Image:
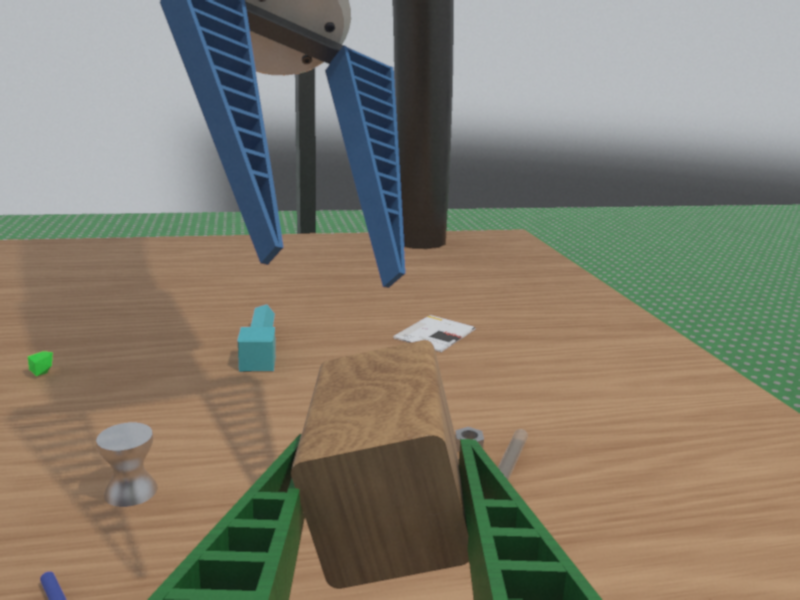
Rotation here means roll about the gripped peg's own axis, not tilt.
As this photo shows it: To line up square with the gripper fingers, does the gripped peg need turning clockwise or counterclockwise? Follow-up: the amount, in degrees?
15° clockwise
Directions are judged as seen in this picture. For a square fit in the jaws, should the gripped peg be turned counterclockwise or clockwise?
clockwise
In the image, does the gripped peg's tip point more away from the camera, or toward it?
away
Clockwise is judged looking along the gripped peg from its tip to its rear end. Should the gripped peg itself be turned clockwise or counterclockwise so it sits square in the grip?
counterclockwise
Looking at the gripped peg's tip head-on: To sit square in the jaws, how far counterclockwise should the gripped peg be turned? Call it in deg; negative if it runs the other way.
15
